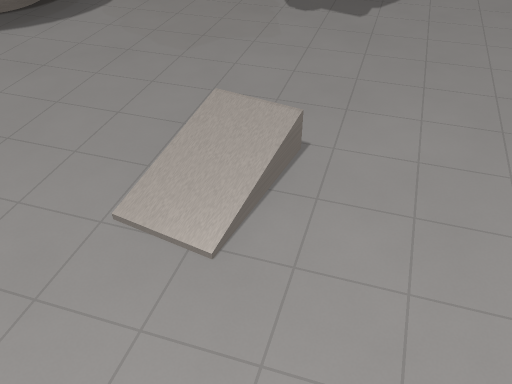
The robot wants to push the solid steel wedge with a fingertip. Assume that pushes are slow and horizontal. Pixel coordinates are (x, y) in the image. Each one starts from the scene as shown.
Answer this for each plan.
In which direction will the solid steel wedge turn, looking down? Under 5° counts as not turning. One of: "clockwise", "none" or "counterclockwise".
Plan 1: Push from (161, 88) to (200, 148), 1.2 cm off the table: counterclockwise
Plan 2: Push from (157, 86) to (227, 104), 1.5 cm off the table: clockwise
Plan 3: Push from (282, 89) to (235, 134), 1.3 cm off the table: none
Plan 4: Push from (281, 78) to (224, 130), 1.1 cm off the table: counterclockwise
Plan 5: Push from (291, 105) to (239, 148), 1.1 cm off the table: clockwise
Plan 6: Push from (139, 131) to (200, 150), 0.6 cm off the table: none
